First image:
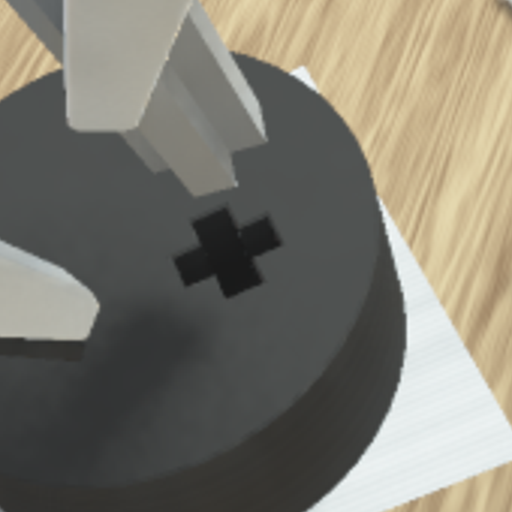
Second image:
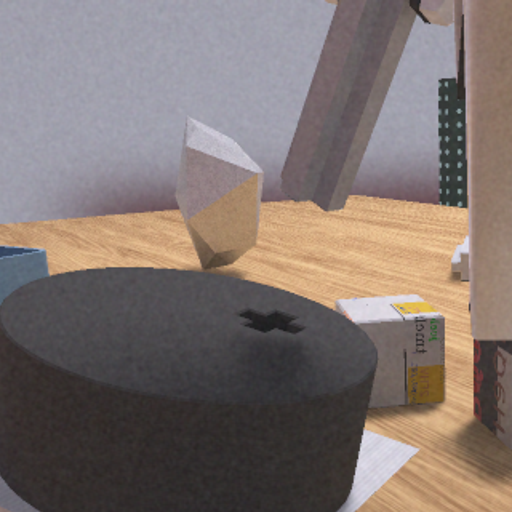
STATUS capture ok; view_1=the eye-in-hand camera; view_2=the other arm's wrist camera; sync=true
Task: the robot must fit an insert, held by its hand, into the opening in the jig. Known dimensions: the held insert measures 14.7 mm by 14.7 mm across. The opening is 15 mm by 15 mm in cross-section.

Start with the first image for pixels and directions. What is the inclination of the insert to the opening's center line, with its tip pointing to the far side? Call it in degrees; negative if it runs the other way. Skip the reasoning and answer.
14
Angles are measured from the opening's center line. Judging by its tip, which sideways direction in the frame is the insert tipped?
Right
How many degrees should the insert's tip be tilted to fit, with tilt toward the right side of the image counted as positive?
-6°
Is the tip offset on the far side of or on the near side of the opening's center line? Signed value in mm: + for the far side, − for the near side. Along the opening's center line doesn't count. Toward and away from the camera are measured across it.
-3
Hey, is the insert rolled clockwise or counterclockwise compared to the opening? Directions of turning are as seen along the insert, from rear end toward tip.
clockwise
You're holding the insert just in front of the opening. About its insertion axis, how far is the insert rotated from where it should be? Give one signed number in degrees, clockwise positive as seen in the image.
+14°
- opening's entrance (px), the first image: (225, 250)
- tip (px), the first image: (207, 140)
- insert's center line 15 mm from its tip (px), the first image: (175, 96)
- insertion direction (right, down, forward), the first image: [0.40, 0.49, 0.77]
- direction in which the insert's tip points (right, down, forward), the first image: [0.43, 0.25, 0.87]
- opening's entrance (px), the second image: (270, 320)
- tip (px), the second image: (310, 195)
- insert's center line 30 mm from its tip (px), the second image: (358, 61)
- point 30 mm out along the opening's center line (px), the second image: (290, 188)
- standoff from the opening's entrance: 29 mm
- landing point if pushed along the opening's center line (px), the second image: (290, 321)
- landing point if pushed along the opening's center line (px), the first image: (255, 258)
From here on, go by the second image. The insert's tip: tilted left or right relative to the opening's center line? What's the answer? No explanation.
left
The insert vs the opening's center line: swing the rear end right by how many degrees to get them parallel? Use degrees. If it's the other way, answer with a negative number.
-10
